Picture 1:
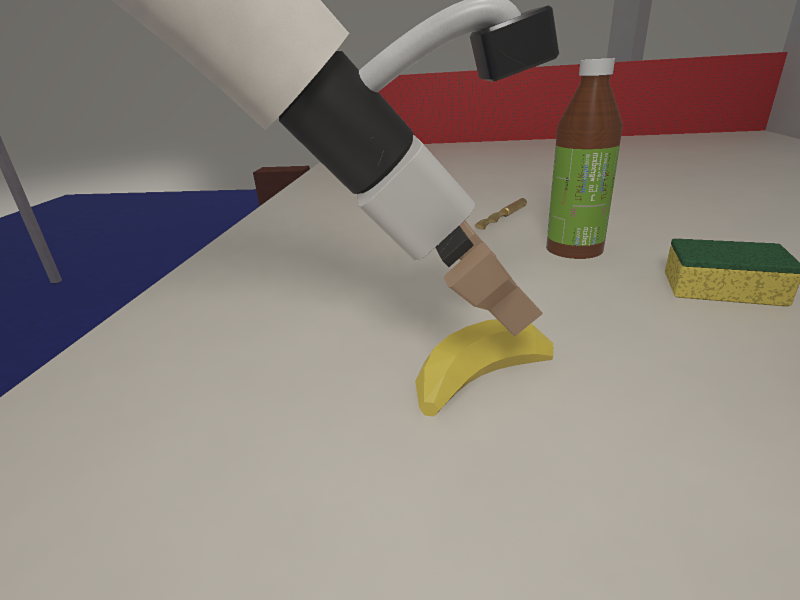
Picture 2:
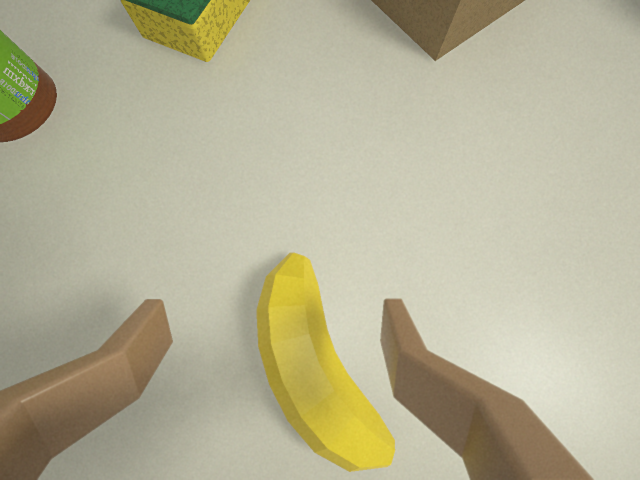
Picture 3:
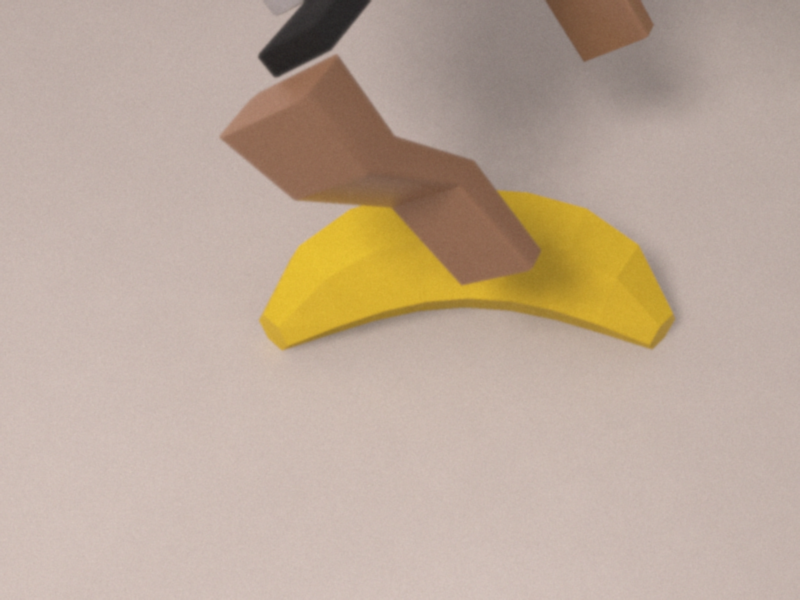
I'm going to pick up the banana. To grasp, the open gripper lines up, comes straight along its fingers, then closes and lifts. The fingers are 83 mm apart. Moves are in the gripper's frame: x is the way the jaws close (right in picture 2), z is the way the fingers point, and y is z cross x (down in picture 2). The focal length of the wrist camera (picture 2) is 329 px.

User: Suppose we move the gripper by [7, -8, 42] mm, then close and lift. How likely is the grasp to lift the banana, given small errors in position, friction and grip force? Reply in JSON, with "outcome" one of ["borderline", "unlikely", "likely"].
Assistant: {"outcome": "unlikely"}
